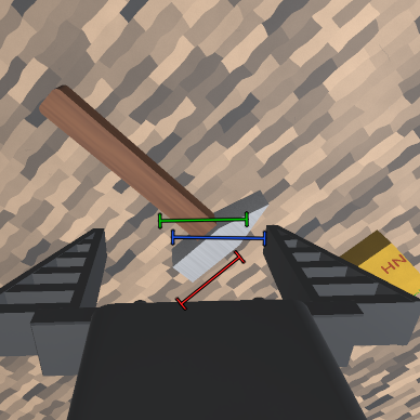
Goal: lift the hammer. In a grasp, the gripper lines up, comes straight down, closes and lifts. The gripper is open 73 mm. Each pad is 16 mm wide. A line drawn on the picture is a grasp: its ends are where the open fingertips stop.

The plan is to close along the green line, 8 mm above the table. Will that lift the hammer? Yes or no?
No
